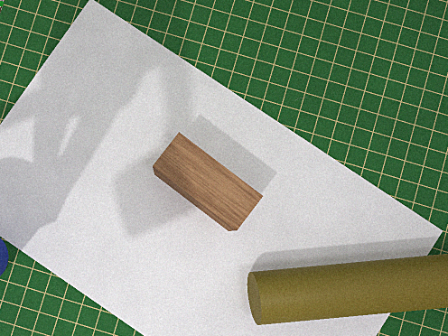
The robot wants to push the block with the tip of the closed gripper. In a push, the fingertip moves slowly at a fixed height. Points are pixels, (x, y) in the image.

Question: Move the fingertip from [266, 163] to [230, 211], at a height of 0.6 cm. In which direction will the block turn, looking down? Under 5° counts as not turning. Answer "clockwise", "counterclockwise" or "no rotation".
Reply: clockwise

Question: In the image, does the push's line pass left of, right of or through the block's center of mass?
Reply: Right of it

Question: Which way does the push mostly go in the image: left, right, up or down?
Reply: down
